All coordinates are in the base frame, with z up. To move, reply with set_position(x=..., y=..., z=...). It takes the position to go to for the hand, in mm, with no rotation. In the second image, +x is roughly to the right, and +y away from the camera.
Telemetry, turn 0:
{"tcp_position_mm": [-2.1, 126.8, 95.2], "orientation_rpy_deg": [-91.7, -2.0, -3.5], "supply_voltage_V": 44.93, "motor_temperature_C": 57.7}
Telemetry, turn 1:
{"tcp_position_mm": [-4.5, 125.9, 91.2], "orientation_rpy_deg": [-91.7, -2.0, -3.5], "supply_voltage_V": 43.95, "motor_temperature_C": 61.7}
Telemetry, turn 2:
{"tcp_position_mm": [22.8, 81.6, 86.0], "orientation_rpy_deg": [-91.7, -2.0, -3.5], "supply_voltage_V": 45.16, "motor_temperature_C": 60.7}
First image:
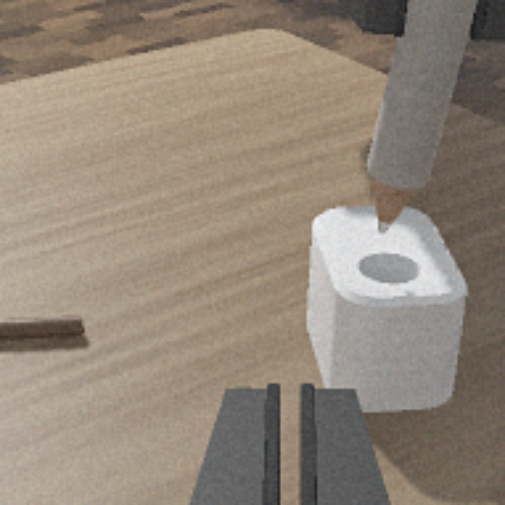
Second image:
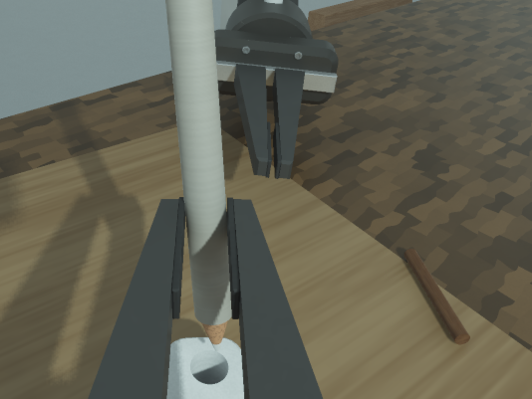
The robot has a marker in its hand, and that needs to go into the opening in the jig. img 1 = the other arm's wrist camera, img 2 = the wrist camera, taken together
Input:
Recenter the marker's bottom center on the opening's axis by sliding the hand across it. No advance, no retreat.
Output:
set_position(x=20.6, y=81.6, z=86.0)
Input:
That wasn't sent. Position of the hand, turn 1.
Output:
[-4.5, 125.9, 91.2]
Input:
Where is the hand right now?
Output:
[22.8, 81.6, 86.0]
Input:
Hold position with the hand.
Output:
set_position(x=22.8, y=81.6, z=86.0)
